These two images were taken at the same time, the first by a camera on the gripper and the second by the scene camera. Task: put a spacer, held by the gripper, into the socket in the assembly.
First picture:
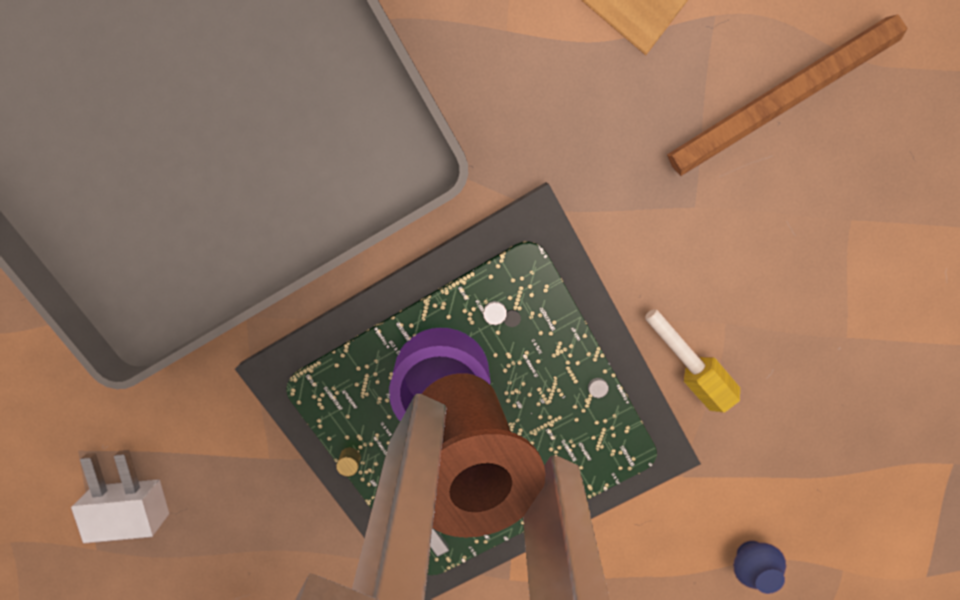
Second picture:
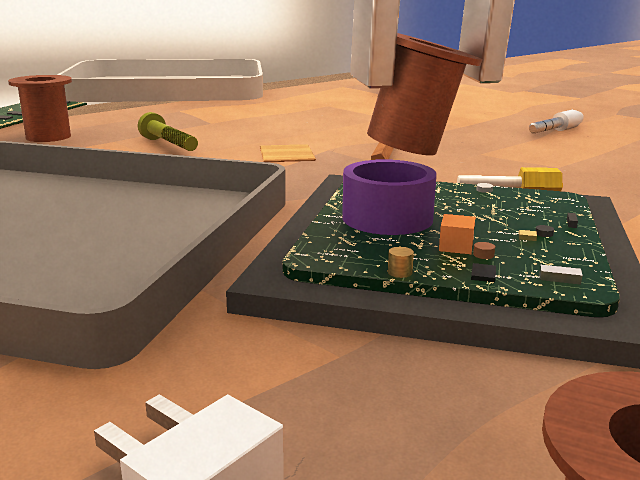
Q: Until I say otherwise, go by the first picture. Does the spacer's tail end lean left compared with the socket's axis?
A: No
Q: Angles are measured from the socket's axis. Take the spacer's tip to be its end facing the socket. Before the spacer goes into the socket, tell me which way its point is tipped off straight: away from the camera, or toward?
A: Toward
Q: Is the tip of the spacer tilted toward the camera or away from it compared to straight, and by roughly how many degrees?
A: Toward the camera, 10°
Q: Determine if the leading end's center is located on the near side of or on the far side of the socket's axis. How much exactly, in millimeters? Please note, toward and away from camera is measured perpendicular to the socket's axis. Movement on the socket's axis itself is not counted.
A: 0 mm
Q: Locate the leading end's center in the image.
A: x=457, y=408
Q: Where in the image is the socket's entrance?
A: x=440, y=393
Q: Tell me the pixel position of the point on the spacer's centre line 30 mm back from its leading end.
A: x=478, y=479
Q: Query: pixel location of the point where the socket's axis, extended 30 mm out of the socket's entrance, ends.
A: x=436, y=443
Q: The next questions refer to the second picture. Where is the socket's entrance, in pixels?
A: x=389, y=171
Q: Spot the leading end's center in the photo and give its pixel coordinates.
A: x=401, y=142
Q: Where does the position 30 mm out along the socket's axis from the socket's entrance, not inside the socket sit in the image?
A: x=394, y=81
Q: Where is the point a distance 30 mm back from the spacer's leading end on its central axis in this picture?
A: x=429, y=54
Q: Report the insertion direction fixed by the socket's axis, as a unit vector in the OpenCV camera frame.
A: [-0.01, 0.93, 0.37]
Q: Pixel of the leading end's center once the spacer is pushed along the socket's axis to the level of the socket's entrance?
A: x=400, y=169
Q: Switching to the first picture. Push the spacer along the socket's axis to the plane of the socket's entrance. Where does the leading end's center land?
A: x=457, y=394
